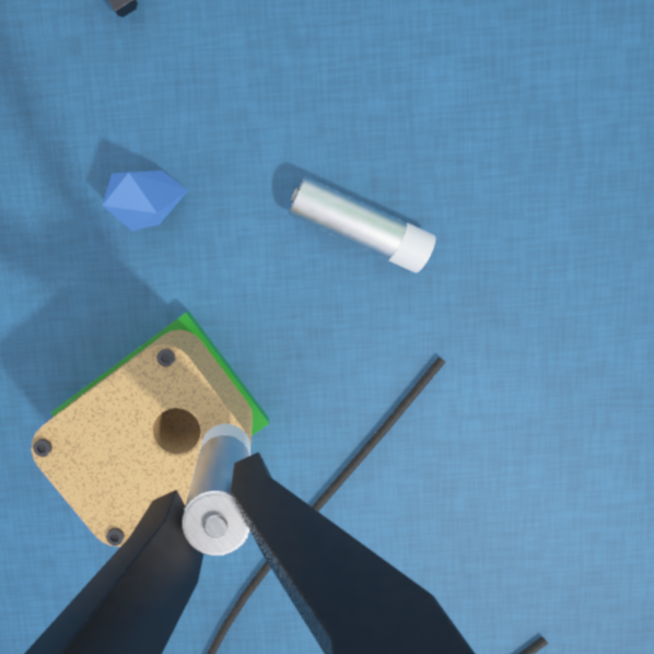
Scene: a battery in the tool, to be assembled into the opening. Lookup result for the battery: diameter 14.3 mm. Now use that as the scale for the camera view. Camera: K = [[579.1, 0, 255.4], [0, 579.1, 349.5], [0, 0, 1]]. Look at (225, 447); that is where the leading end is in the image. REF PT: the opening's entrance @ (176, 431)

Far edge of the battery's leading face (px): (218, 469)
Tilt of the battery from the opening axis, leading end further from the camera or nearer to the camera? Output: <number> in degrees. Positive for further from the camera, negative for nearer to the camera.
1
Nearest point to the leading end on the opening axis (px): (171, 442)
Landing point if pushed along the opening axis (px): (227, 436)
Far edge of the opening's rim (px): (169, 453)
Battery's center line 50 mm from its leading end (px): (215, 524)
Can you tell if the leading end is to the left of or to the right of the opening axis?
Right
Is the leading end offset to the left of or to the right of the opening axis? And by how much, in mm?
Right, 16 mm
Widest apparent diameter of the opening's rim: 48 px
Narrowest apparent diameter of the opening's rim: 46 px
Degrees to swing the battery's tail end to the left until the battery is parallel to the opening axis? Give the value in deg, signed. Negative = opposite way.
1
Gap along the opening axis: 10 mm
